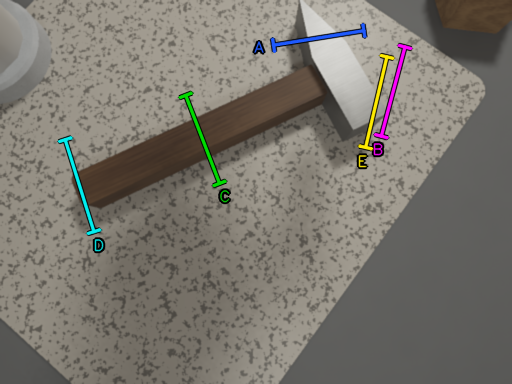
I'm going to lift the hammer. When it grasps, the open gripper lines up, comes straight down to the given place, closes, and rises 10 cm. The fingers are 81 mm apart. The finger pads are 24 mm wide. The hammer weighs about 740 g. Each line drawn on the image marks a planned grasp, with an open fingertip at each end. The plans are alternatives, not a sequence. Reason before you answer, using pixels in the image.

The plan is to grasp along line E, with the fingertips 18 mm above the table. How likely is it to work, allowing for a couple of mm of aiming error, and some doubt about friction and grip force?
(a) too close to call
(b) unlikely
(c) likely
Open fingertips: (365, 147) and (386, 56)
Way in: clear.
The fingers overlap it by 13 mm from their tips.
They meet a corner or a slope.
That's too steep for friction to hold.
Answer: b

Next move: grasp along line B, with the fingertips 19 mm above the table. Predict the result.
Open fingertips: (381, 136) and (404, 46)
Way in: clear.
The fingers overlap it by 11 mm from their tips.
They meet a corner or a slope.
That's too steep for friction to hold.
Answer: It slips out as the fingers close.
